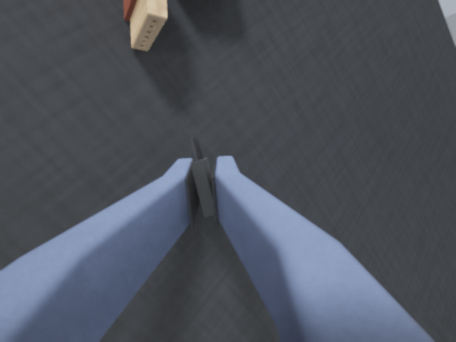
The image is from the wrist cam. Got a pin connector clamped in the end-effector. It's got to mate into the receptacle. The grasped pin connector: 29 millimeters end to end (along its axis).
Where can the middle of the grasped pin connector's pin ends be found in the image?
[194, 138]

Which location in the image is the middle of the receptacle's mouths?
[147, 35]

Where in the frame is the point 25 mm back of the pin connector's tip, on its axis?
[210, 200]

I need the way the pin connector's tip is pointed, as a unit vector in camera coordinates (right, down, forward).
[-0.24, -0.97, -0.07]

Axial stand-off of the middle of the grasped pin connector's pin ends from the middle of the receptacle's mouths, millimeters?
36.0 mm

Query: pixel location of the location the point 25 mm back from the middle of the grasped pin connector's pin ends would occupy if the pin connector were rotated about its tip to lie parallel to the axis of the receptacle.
[197, 203]

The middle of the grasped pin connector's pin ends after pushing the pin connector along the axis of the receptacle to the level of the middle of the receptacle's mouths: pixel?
[189, 47]

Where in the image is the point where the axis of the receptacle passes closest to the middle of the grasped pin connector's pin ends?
[152, 136]

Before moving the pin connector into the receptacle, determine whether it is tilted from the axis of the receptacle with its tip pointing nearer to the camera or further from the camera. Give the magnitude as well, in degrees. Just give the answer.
Nearer, 4°

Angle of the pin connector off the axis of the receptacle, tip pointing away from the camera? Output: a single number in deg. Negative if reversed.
-4

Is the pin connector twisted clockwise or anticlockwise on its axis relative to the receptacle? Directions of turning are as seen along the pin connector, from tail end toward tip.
Anticlockwise

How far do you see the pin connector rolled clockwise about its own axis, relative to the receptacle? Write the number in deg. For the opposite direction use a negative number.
-32

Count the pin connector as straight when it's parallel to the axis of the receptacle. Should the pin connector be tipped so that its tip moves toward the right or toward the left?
Its tip should move toward the right.

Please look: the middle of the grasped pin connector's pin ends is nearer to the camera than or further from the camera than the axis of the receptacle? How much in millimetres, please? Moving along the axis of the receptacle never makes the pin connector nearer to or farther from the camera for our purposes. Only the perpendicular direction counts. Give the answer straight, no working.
Further, 7.4 mm

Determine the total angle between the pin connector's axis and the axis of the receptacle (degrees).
12°
